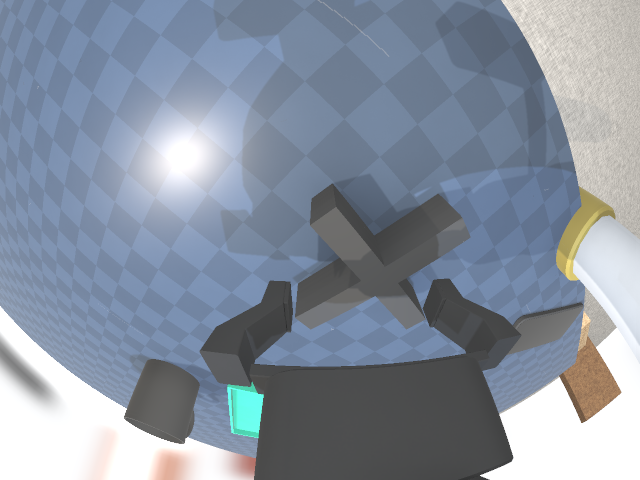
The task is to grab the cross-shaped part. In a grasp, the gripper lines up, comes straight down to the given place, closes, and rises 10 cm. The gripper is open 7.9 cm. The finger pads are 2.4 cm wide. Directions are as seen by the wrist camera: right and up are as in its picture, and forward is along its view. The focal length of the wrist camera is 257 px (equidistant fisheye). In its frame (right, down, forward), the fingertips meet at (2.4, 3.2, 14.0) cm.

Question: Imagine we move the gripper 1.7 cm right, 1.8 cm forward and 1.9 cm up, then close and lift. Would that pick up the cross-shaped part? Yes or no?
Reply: Yes

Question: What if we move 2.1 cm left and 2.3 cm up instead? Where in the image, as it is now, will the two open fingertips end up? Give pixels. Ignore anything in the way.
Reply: (254, 256) and (395, 257)

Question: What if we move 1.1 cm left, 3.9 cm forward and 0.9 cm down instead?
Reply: (282, 296) and (391, 296)
